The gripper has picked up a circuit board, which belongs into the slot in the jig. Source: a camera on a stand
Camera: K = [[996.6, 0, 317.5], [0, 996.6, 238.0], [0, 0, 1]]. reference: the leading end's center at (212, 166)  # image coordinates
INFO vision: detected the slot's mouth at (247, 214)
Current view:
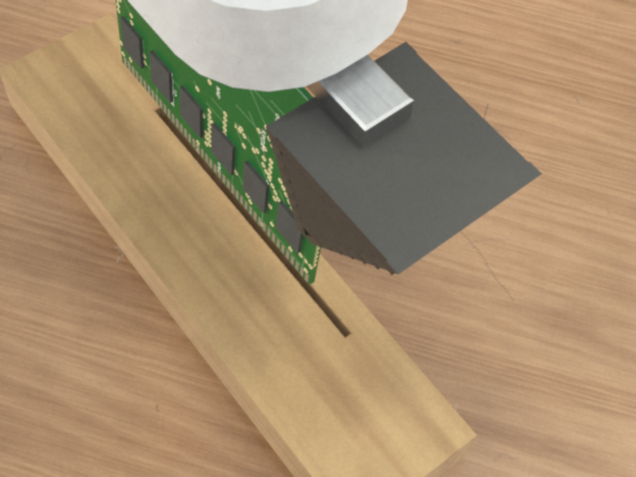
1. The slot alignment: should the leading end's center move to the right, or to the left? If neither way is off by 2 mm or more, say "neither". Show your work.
Leading end at (212, 166), slot at (247, 214)
Gap along the axis ≈ 7.7 mm
Pushed straight in, it lands at (213, 181)
Its miss has a component of 32.3 px to the left
Scale that way ≈ 3.68 px/mm
Offset = 32.3 / 3.68 = 8.8 mm
So: right

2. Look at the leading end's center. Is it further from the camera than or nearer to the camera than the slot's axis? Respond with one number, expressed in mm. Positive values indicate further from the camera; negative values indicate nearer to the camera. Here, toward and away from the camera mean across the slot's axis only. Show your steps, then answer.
Leading end at (212, 166), slot at (247, 214)
Gap along the axis ≈ 7.7 mm
Pushed straight in, it lands at (213, 181)
Its miss has a component of 34.0 px further from the camera
Scale that way ≈ 3.11 px/mm
Offset = 34.0 / 3.11 = 10.9 mm
So: 10.9

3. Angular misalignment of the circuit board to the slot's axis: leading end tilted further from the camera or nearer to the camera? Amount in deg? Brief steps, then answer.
Leading end at (212, 166)
30 mm back along its center line: (213, 94)
If it were straight, that would be at (208, 96)
The difference has a component of 1.6 px further from the camera
At about 3.29 px/mm, that's 1.6 / 3.29 = 0.5 mm
Its top leans asin(0.5 / 30) = 1° that way, so its leading end points nearer to the camera
So: 1 degree nearer

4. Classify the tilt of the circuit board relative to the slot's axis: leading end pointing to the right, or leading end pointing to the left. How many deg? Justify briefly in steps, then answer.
Leading end at (212, 166)
30 mm back along its center line: (213, 94)
If it were straight, that would be at (208, 96)
The difference has a component of 5.0 px to the right
At about 4.15 px/mm, that's 5.0 / 4.15 = 1.2 mm
Its top leans asin(1.2 / 30) = 2° that way, so its leading end points to the left
So: 2 degrees left
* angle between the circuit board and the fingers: 4 degrees
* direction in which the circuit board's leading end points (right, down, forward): [-0.10, 0.51, 0.85]
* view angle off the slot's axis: 31 degrees
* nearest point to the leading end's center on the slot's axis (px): (247, 199)
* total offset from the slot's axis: 14.0 mm
